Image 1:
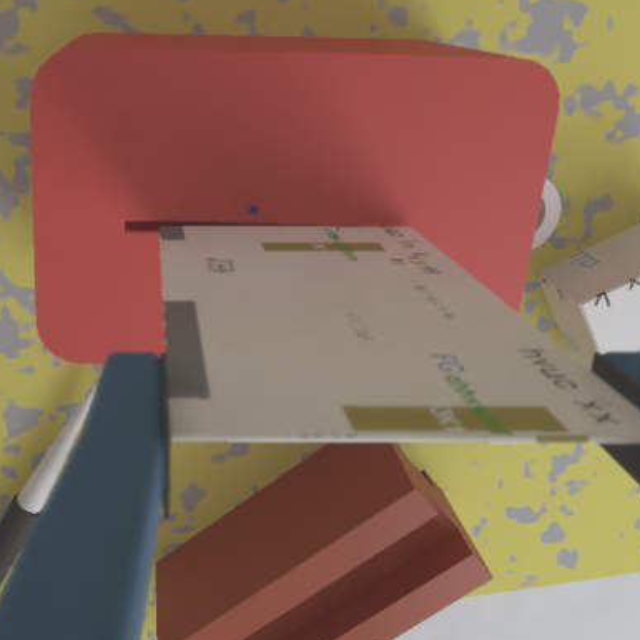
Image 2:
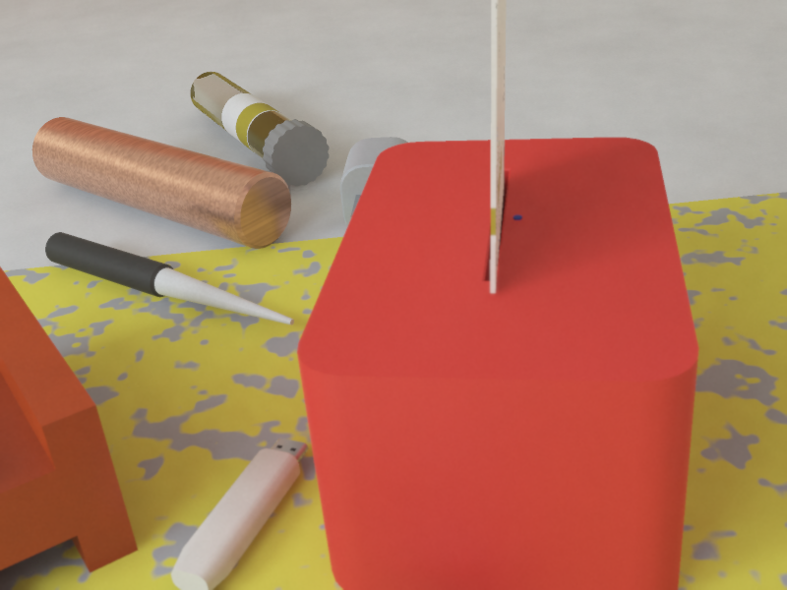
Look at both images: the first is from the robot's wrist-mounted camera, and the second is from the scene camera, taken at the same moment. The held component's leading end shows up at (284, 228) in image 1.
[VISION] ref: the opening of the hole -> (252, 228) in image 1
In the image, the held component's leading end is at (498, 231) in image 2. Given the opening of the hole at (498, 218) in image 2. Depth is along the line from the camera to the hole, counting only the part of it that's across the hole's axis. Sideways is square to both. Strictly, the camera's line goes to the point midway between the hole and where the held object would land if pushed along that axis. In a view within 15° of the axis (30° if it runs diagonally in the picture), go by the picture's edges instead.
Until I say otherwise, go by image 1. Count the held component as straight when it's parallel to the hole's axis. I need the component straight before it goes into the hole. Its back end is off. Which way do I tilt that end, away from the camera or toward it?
Away from the camera.

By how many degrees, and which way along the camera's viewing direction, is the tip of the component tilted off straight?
2.0° away from the camera

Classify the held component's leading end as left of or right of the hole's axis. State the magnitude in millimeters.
right, 6.2 mm

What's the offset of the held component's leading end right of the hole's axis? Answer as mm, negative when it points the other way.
6.2

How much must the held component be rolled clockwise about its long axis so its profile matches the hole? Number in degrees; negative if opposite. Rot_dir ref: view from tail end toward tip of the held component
1.2
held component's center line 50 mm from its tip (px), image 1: (340, 314)
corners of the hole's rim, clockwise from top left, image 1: (125, 221), (379, 226), (378, 236), (125, 231)
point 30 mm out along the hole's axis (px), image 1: (274, 279)
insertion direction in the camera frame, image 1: [0.00, -0.33, 0.95]
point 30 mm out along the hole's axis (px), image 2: (493, 87)
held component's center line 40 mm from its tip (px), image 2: (499, 47)
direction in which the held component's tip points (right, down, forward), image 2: [0.05, 0.87, 0.50]
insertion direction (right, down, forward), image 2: [0.08, 0.86, 0.50]
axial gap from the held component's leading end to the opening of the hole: 0.3 mm
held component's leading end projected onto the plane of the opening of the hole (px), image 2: (498, 232)
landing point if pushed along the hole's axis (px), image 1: (284, 227)

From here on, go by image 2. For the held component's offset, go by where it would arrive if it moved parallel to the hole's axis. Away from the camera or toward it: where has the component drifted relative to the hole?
Toward it

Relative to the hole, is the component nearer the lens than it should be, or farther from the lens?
Nearer
